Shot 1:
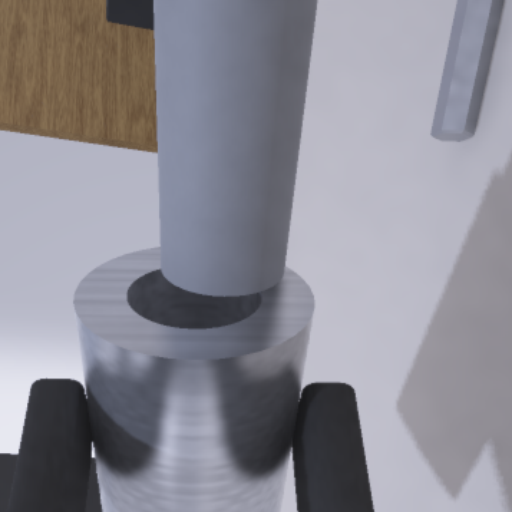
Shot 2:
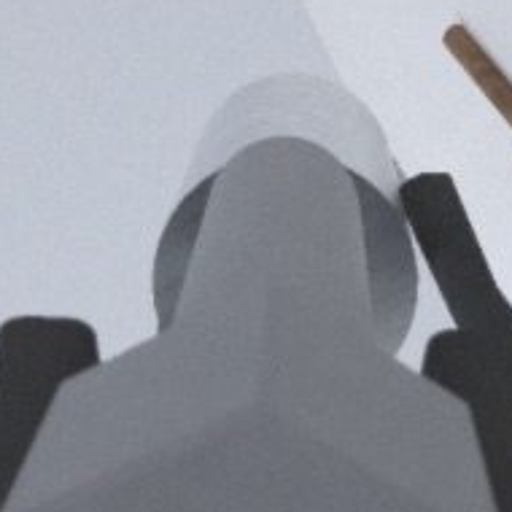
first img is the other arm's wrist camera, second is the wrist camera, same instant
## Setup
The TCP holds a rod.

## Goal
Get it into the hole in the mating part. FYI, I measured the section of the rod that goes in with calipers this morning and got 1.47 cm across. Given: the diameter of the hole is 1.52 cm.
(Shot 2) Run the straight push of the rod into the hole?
No. Shift the rod 1 mm to the right and 7 mm away from the viewer. Then slide it straight in.
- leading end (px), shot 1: [222, 267]
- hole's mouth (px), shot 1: [194, 294]
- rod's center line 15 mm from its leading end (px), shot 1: [229, 121]
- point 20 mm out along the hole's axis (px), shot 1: [197, 76]
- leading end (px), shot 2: [283, 216]
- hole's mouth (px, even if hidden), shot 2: [284, 291]
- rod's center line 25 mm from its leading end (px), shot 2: [276, 304]
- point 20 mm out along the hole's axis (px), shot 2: [279, 368]
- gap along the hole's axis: 0 mm
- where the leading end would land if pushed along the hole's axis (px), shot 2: [283, 215]
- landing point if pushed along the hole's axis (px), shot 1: [222, 268]

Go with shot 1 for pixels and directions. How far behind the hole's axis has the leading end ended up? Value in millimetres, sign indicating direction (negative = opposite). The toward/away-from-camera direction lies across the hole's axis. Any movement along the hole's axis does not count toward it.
7

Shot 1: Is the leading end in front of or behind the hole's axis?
behind
